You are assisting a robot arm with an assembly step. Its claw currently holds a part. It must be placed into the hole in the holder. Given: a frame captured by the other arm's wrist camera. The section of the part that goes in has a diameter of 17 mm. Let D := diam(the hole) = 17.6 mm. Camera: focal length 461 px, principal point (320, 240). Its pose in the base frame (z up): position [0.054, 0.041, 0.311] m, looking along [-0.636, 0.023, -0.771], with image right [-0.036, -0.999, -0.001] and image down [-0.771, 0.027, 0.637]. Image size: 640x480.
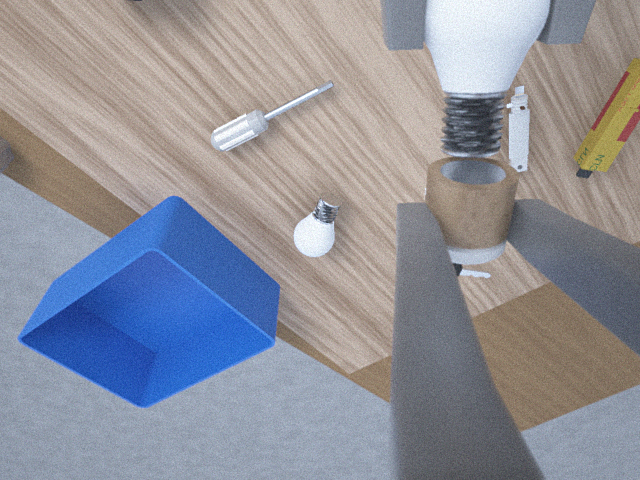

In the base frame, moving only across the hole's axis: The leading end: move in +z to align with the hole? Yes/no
Yes
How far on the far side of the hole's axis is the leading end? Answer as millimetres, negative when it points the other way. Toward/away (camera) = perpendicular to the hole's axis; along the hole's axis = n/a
5
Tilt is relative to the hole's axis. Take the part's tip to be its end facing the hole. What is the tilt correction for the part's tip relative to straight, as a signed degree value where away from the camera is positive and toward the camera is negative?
+5°
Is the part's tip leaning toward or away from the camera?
It's leaning toward the camera.
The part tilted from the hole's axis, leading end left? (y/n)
No
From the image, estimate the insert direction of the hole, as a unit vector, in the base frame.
[-0.99, 0.00, 0.15]
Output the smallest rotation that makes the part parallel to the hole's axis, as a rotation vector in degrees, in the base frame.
[0, -6, -1]
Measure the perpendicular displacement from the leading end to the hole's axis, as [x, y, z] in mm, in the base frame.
[0.8, 0.1, 5.3]
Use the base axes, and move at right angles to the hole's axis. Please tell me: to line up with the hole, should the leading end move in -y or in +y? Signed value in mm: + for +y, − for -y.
0
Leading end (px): (469, 150)
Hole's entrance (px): (472, 171)
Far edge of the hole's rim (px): (473, 160)
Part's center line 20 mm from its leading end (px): (476, 77)
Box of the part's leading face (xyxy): [441, 144, 498, 157]
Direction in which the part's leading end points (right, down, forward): [0.05, 0.91, 0.42]
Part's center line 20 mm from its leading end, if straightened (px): (479, 78)
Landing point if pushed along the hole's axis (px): (467, 164)
